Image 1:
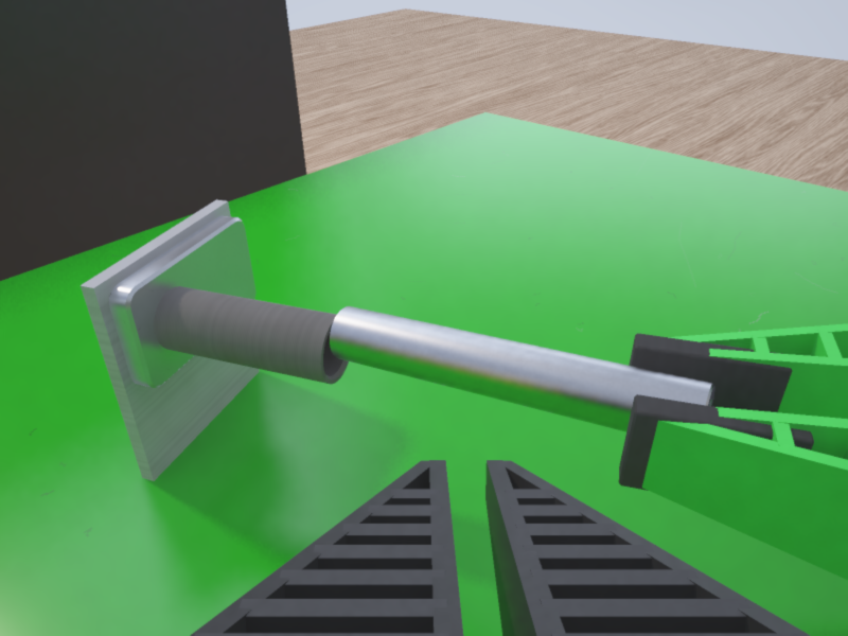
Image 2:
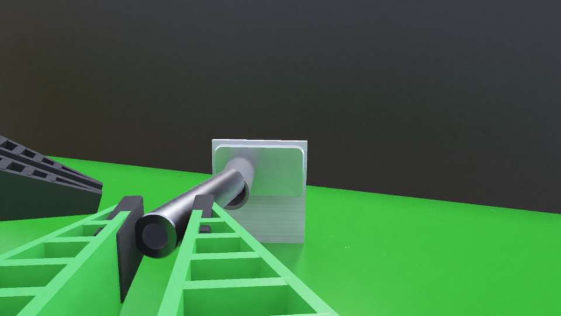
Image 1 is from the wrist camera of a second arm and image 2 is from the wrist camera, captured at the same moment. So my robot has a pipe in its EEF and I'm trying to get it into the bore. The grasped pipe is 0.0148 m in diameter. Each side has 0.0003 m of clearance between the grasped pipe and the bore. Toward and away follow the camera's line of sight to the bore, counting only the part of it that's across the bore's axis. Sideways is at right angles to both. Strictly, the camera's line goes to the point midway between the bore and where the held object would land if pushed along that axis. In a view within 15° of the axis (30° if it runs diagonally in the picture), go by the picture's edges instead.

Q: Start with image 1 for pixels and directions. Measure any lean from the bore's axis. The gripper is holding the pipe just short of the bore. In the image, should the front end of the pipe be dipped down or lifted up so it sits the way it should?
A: down
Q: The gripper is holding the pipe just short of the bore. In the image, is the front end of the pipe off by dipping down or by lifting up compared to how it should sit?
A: up
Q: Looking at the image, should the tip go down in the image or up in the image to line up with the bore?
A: down
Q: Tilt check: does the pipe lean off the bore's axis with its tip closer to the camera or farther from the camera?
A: farther
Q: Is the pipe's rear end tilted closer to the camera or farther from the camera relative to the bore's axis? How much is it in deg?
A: 8° closer
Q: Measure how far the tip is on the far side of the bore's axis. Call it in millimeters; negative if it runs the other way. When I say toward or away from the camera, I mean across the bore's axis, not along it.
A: -4
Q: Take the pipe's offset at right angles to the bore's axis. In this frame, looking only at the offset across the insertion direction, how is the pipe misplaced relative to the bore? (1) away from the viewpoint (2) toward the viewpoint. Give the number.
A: 2
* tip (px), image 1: [345, 332]
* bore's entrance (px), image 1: [337, 349]
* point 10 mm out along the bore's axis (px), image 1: [370, 356]
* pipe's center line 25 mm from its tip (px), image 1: [424, 351]
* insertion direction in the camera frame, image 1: [-0.94, -0.16, 0.32]
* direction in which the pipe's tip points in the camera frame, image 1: [-0.87, -0.18, 0.45]
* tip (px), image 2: [230, 182]
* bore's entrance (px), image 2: [231, 192]
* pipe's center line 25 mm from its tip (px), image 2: [217, 191]
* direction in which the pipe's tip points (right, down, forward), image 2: [0.13, -0.13, 0.98]
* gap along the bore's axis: 3 mm
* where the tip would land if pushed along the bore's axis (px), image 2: [231, 181]
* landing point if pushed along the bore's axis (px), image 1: [335, 330]
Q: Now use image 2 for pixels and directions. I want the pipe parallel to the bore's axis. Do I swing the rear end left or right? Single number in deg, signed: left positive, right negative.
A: -9
